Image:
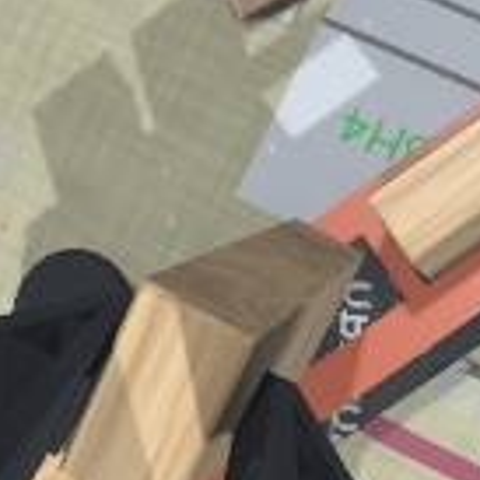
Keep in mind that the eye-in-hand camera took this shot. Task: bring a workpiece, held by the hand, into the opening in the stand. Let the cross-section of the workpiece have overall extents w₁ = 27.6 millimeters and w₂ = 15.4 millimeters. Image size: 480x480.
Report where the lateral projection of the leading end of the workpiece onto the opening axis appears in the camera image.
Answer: (301, 297)
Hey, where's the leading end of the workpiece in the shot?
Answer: (300, 296)
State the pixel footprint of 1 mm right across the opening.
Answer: 4.3
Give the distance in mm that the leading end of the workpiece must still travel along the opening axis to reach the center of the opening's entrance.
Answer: Unclear from nearly end-on: roughly 13 to 38 mm. A look from the side would settle it.
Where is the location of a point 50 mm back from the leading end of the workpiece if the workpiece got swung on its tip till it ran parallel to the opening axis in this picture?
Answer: (234, 280)
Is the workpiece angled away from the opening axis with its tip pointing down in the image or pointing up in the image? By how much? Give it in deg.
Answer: Up, 12°
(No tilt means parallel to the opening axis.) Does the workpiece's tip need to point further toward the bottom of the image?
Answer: Yes
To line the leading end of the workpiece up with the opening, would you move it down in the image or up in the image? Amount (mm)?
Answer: 0 mm
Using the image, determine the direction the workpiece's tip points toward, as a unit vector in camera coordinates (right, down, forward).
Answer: [0.18, -0.12, 0.98]
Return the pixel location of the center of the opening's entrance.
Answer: (330, 304)
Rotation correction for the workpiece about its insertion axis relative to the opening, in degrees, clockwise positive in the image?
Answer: +27
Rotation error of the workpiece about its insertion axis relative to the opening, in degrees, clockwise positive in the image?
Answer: -27
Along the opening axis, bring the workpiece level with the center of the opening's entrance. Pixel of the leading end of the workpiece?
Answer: (329, 303)
